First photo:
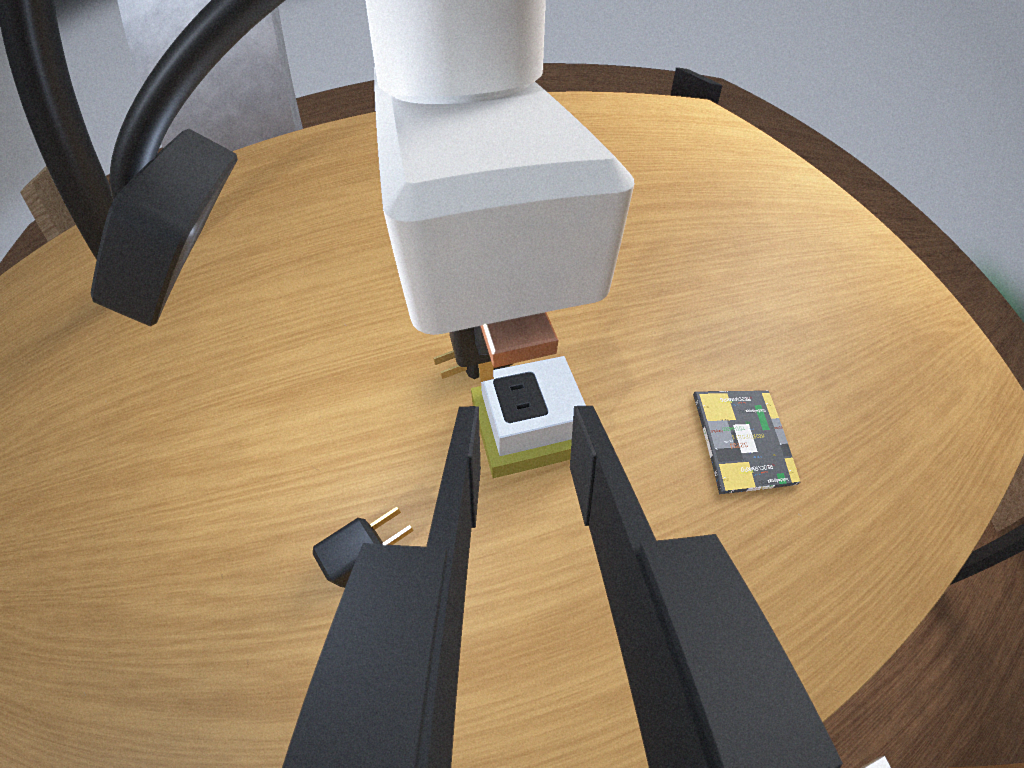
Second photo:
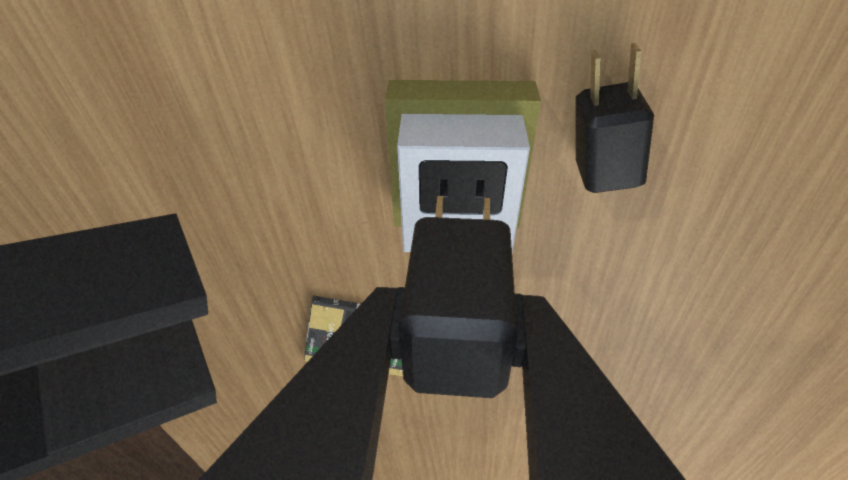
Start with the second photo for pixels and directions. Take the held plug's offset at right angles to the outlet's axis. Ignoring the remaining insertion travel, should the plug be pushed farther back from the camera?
Yes.

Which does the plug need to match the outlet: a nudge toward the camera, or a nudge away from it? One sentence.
It needs a nudge away from the camera.

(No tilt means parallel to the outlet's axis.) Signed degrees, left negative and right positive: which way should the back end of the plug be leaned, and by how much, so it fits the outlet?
+3°

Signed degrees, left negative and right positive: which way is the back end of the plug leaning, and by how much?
-3°

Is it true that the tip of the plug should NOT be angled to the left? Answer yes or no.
no

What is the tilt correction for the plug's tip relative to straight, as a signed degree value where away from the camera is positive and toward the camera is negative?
-2°

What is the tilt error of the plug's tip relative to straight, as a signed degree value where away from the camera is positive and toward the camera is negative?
+2°
